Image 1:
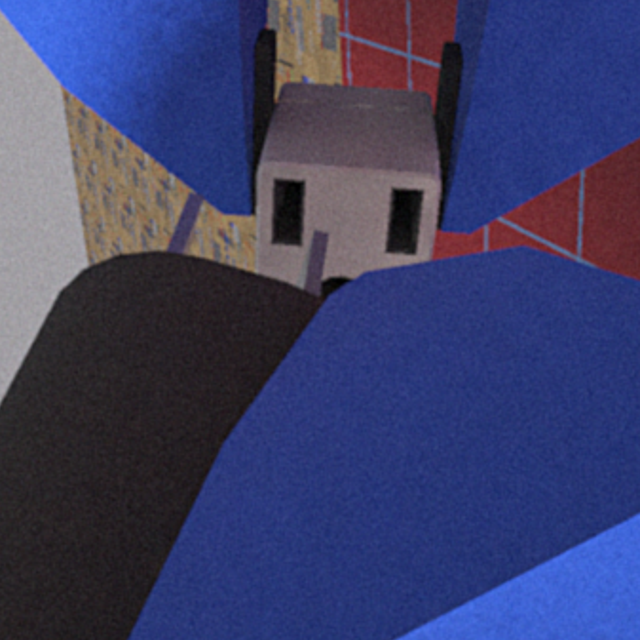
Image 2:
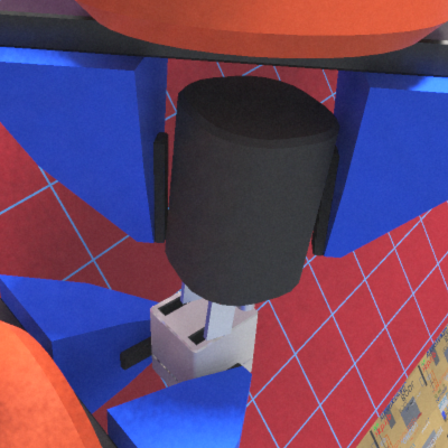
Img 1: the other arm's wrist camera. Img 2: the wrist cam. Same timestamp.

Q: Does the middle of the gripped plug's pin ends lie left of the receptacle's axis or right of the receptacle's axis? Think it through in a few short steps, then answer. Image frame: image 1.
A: Tip at (240, 274), receptacle at (343, 257)
Gap along the axis ≈ 9.2 mm
Pushed straight in, it lands at (251, 228)
Its miss has a component of 94.6 px left
Scale that way ≈ 8.99 px/mm
Offset = 94.6 / 8.99 = 10.5 mm
Final answer: left
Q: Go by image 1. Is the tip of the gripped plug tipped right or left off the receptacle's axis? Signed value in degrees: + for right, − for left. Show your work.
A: Tip at (240, 274)
30 mm back along its center line: (172, 514)
If it were straight, that would be at (186, 496)
The difference has a component of 11.7 px left
At about 13.29 px/mm, that's 11.7 / 13.29 = 0.9 mm
Its back end leans asin(0.9 / 30) = 2° that way, so its tip points right
Final answer: +2
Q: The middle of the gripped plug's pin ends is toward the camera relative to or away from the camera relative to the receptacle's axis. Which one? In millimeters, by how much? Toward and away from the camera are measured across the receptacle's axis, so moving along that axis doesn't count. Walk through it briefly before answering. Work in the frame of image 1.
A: Image 1: tip at (240, 274), receptacle at (343, 257)
Image 2: tip at (223, 311), receptacle at (204, 309)
Let g be the gap along the axis, d the offset away from image 1's camera, and s the offset to the right in image 1
s ≈ -10.5 mm
In image 1 it looks 2.6 mm out along the axis: 0.53 g + 0.84 d + 0.08 s = 2.6
In image 2 it looks 4.7 mm across the axis (right is positive): 0.81 d - 0.59 s = 4.7
Solving: g = 9.4 mm, d = -1.8 mm
Final answer: toward, 1.8 mm
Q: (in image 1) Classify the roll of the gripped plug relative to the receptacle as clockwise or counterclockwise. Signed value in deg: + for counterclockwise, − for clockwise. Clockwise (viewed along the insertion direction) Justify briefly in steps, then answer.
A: Across its tip, its midline runs from (173, 254) to (306, 293)
Matched to the receptacle, that would run from (172, 267) to (309, 281)
So it's rolled about 13° clockwise
Final answer: -13
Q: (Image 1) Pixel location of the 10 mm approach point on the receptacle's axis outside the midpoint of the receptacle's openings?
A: (339, 309)
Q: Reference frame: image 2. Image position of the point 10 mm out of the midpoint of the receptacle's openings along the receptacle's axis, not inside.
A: (205, 281)
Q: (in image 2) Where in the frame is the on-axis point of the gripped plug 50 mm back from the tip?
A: (255, 122)
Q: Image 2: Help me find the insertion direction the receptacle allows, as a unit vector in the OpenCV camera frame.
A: [-0.05, 0.81, 0.58]
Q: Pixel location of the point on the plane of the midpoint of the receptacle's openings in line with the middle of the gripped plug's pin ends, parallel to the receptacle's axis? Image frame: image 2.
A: (222, 338)
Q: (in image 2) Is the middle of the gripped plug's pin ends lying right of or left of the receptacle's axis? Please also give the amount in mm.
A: right, 4.9 mm
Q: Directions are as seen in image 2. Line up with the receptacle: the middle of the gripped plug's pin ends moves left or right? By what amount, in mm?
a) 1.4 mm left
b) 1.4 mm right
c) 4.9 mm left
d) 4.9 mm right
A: c
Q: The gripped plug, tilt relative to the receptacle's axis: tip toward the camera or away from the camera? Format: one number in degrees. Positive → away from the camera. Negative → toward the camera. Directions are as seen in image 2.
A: -1
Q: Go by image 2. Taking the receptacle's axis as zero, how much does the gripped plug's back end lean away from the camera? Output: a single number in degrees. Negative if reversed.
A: +1
